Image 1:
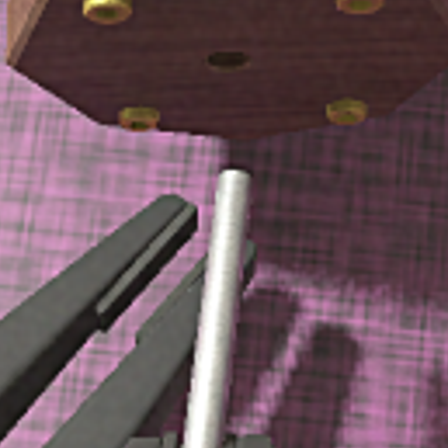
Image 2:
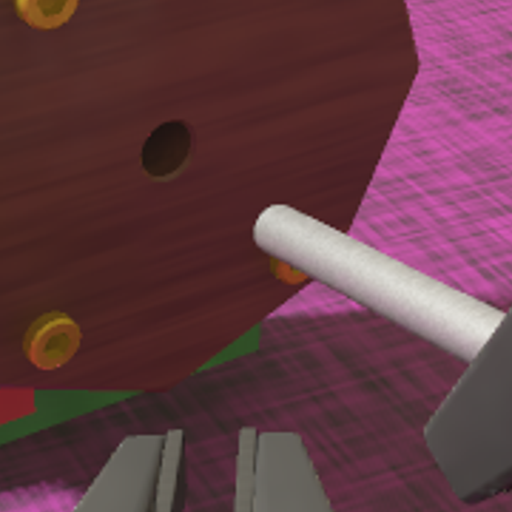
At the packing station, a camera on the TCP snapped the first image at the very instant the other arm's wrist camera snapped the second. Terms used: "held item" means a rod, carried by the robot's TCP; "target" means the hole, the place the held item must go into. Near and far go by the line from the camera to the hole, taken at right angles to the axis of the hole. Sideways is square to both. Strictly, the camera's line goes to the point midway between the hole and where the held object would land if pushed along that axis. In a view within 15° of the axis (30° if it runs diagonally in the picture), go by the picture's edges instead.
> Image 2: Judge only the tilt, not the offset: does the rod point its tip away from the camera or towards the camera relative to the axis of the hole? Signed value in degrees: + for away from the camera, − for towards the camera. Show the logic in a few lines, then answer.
Tip at (276, 229)
20 mm back along its center line: (403, 296)
If it were straight, that would be at (425, 339)
The difference has a component of 36.1 px towards the camera
At about 7.44 px/mm, that's 36.1 / 7.44 = 4.9 mm
Its back end leans asin(4.9 / 20) = 14° that way, so its tip points away from the camera
Answer: 14

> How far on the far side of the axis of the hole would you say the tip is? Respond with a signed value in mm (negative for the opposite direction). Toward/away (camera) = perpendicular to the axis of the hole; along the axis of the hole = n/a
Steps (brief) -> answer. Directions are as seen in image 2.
Image 2: tip at (276, 229), hole at (168, 151)
Image 1: tip at (235, 180), hole at (228, 61)
Let g be the gap along the axis, d the offset away from image 2's camera, and s the offset downward in image 2
s ≈ -0.2 mm
In image 2 it looks 11.8 mm out along the axis: 0.69 g + 0.73 d = 11.8
In image 1 it looks 0.5 mm across the axis (right is positive): 0.75 d - 0.66 s = 0.5
Solving: g = 16.6 mm, d = 0.5 mm
Answer: 0.5

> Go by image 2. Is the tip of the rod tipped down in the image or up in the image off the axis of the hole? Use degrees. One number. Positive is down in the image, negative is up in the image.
5
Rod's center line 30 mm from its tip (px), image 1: (209, 394)
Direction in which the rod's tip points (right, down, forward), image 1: [0.13, -0.91, 0.39]
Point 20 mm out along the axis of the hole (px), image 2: (295, 245)
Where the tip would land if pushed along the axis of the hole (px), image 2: (172, 152)
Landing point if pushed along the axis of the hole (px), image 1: (232, 62)
